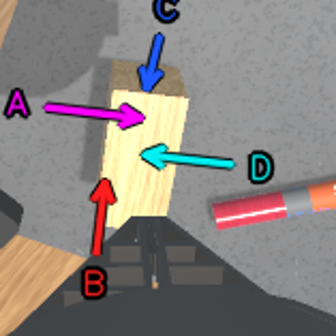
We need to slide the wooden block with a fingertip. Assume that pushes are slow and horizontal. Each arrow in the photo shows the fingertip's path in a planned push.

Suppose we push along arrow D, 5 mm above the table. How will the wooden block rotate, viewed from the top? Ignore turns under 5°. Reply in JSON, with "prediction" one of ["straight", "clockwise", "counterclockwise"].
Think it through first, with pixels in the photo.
The push goes from [230, 164] to [145, 154].
In the photo, it goes mostly left.
The center of mass is at [137, 144]. Projected to the push's height, it's at [136, 130].
The push's line passes below the center of mass.
Pushing left, below the center of mass, turns it clockwise.
Answer: {"prediction": "clockwise"}
